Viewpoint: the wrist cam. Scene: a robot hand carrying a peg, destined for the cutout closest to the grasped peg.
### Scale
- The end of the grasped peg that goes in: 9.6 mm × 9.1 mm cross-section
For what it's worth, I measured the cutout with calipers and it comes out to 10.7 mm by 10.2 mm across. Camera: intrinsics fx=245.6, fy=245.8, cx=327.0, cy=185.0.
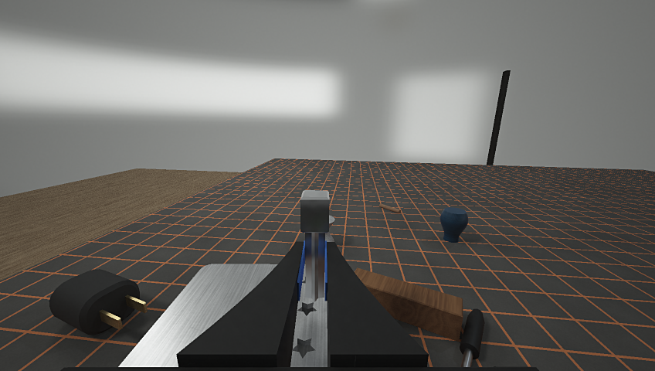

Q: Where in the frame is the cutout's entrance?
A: [307, 308]
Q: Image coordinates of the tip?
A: [315, 295]
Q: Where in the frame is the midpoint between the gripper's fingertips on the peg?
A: [315, 248]
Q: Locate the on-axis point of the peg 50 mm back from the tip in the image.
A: [315, 203]
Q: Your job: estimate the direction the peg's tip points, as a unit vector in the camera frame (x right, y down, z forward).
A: [-0.02, 0.97, 0.25]
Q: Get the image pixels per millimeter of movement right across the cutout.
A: 1.9
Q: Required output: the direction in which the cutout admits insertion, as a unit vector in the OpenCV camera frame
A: [-0.01, 0.97, 0.25]
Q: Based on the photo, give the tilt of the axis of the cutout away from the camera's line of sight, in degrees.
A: 49°
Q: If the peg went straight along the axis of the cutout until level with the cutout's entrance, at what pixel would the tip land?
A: [315, 311]
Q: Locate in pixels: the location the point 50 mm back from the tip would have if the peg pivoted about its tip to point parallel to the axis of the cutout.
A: [315, 203]
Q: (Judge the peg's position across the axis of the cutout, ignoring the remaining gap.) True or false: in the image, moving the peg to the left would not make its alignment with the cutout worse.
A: True
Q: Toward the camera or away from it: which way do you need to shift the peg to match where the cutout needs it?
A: Away
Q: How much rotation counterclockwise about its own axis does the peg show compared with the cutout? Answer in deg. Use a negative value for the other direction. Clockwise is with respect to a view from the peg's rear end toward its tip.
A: 0
